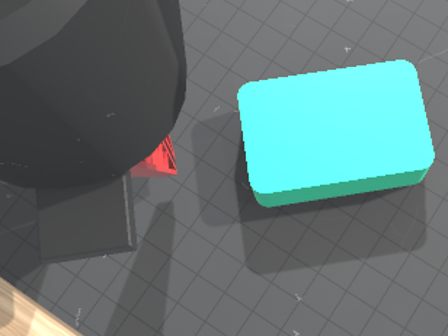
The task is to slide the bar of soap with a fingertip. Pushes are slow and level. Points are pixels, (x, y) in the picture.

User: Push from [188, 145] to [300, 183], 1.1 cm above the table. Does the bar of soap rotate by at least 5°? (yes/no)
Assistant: yes
